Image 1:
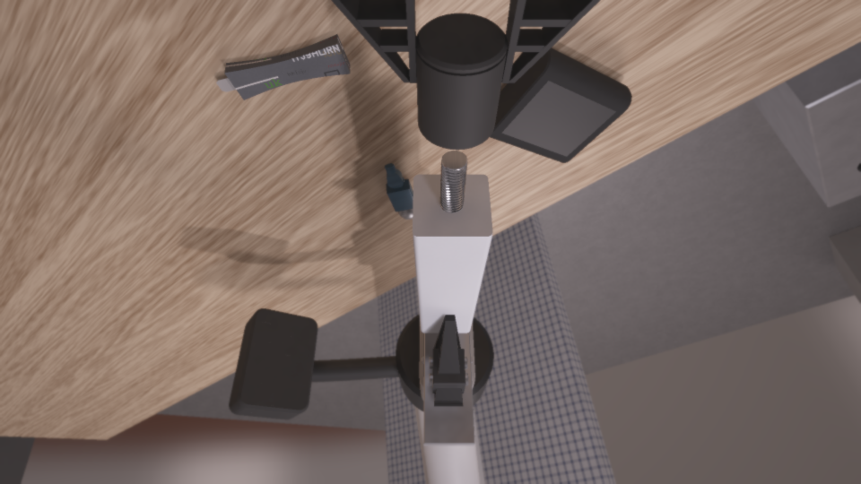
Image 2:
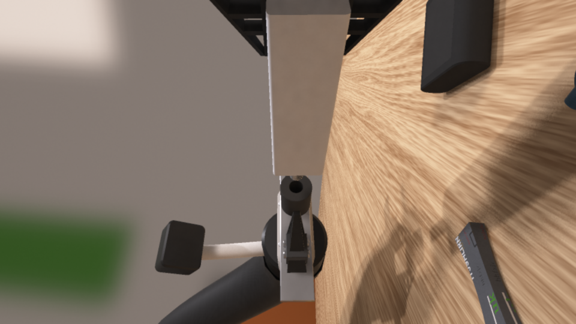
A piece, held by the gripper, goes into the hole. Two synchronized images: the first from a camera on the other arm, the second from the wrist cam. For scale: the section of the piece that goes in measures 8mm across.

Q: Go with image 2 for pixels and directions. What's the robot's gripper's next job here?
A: It's lined up and straight, so push it straight in.
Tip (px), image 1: (454, 159)
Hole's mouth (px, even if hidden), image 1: (456, 122)
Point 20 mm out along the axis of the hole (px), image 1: (452, 172)
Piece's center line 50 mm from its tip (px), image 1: (448, 247)
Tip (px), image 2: (296, 175)
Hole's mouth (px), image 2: (296, 186)
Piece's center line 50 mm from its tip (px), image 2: (299, 120)
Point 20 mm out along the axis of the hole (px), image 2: (296, 170)
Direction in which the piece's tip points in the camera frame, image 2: [0.00, 0.54, 0.84]
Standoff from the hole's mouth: 14.2 mm
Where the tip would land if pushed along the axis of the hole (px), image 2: (295, 186)
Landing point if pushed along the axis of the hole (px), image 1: (457, 123)
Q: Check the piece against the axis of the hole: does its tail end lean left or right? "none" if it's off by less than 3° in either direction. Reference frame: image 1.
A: none
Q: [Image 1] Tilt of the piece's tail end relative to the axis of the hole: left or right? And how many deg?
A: 0°
